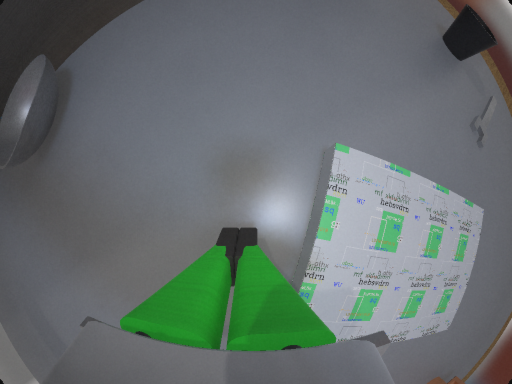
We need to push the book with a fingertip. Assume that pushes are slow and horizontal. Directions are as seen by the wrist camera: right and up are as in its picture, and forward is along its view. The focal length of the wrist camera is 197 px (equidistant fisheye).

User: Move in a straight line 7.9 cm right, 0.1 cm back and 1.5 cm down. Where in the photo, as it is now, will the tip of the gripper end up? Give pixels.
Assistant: [363, 257]

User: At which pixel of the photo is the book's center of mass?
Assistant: [414, 266]

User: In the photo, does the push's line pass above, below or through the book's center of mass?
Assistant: Through it

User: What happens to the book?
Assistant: It slides along with almost no turn.

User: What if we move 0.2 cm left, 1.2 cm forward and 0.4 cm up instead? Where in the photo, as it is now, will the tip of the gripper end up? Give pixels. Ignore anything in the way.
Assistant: [238, 229]
